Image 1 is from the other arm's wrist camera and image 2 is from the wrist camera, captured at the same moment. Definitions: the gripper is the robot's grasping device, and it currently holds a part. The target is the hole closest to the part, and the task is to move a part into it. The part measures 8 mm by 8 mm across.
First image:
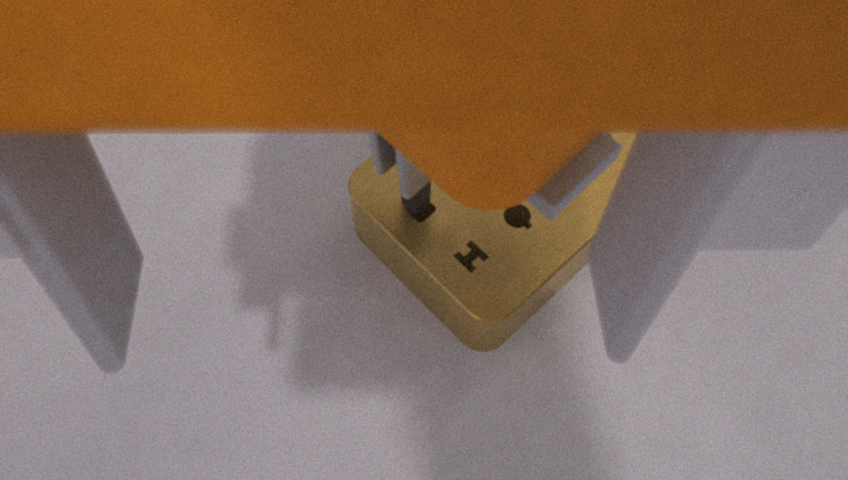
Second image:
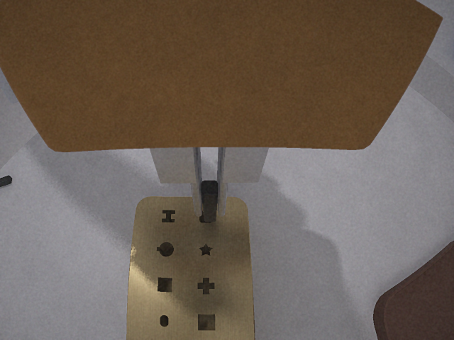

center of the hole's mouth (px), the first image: x=420, y=208
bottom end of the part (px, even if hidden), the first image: x=415, y=201
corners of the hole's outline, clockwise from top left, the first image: x=403, y=208, x=421, y=193, x=438, y=209, x=420, y=224
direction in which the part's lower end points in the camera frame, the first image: [0.00, 0.42, 0.91]
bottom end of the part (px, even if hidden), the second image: x=210, y=216
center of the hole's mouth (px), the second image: x=205, y=216
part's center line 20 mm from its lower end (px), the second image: x=209, y=203
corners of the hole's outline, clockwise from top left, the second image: x=199, y=210, x=212, y=210, x=212, y=222, x=199, y=222
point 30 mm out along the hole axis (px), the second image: x=204, y=196
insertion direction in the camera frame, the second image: [-0.05, 0.50, 0.86]
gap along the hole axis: 1.3 mm
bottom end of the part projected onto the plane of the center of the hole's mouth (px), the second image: x=210, y=216
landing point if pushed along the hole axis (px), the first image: x=415, y=203

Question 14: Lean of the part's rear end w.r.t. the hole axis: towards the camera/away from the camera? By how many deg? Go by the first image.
0°

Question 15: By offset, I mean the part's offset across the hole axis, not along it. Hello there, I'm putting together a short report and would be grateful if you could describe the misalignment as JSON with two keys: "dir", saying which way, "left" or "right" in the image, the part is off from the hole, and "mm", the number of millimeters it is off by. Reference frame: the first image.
{"dir": "left", "mm": 1.7}

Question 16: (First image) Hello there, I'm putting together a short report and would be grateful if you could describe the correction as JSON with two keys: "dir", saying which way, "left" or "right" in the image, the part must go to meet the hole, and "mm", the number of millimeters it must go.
{"dir": "right", "mm": 1.7}

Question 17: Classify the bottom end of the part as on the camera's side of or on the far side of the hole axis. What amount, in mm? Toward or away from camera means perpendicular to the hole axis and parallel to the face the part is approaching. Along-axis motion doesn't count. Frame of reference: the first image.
2.0 mm to the far side
